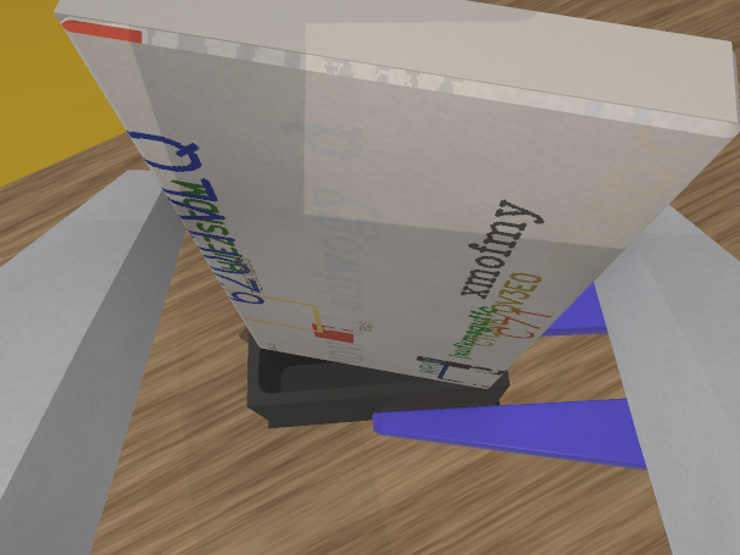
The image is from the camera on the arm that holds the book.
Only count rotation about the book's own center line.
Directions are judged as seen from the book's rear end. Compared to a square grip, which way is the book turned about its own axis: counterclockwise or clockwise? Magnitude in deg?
9° clockwise
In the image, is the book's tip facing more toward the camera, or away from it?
away
